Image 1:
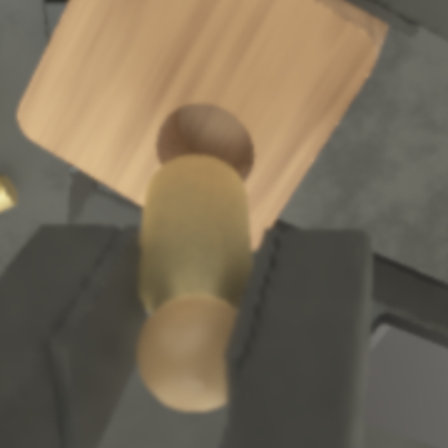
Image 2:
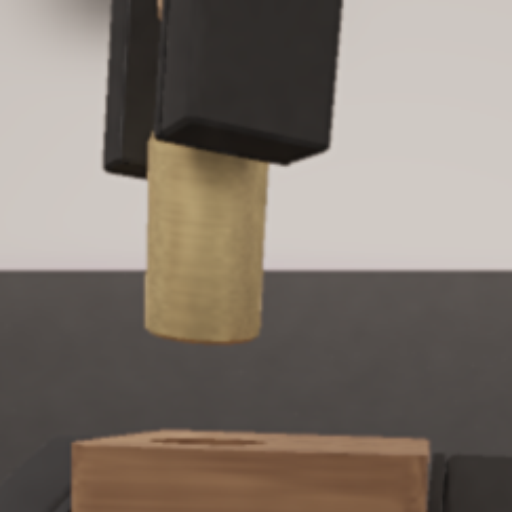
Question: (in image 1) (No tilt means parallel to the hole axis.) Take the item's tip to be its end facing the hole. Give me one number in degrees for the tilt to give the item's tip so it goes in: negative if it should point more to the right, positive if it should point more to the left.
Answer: -14°
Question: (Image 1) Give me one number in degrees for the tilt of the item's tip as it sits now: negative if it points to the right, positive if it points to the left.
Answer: +14°
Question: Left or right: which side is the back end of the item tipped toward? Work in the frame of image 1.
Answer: Right
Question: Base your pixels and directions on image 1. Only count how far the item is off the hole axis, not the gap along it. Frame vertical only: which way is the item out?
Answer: Toward the bottom
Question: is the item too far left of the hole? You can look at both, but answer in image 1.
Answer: no
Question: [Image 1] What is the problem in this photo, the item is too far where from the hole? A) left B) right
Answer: B
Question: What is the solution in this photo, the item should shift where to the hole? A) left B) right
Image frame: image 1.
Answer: A
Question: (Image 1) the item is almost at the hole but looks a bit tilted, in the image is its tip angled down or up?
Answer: its tip is angled up.
